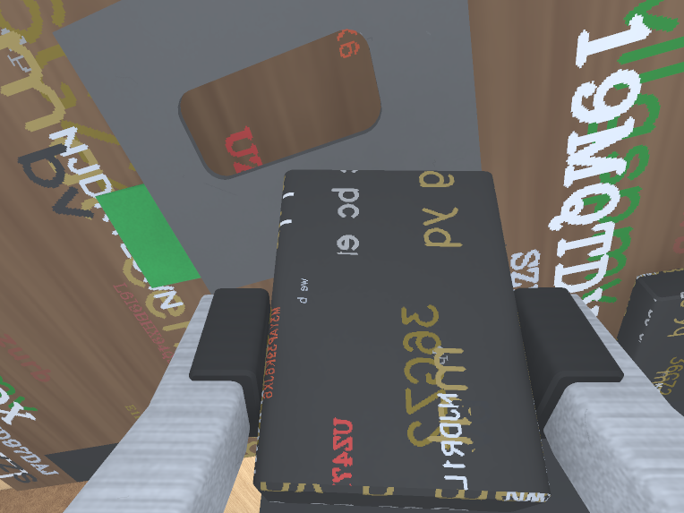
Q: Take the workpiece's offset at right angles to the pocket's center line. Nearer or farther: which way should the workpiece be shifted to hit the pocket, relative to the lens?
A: Nearer

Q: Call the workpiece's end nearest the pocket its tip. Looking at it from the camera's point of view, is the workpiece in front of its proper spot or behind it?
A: behind

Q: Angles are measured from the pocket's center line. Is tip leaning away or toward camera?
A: toward

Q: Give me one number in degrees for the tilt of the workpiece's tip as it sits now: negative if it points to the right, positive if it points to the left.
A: -2°

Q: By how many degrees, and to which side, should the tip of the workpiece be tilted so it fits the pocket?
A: 2° to the left

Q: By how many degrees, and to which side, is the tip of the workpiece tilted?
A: 2° to the right

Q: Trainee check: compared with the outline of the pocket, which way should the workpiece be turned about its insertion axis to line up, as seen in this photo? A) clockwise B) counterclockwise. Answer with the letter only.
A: B

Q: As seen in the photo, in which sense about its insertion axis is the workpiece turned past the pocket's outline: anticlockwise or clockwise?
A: clockwise

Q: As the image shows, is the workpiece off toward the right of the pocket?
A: Yes
